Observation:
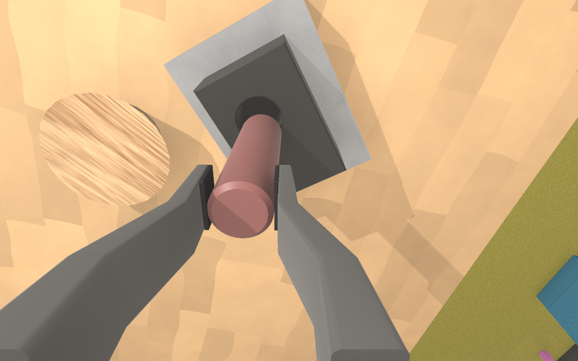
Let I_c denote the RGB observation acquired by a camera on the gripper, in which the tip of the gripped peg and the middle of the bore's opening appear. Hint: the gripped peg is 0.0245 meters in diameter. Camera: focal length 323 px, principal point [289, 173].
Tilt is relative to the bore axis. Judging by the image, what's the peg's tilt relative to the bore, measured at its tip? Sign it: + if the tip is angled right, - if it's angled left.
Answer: 2°
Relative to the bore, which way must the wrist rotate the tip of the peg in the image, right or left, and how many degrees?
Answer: Left, 2 degrees
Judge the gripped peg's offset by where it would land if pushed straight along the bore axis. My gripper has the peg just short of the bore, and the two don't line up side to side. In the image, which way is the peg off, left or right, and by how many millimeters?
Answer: Right, 2.8 mm
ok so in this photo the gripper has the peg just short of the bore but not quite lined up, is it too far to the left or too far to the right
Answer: too far to the right
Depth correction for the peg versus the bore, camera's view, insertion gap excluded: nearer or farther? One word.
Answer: nearer
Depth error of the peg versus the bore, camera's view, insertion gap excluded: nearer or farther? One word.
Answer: farther
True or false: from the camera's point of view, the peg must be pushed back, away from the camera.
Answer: False
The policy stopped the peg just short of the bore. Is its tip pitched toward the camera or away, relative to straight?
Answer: Its tip is pitched away from the camera.
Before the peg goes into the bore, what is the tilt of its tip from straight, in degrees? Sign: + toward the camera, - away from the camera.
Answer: -3°
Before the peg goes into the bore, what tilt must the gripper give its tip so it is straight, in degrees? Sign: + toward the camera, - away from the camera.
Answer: +3°
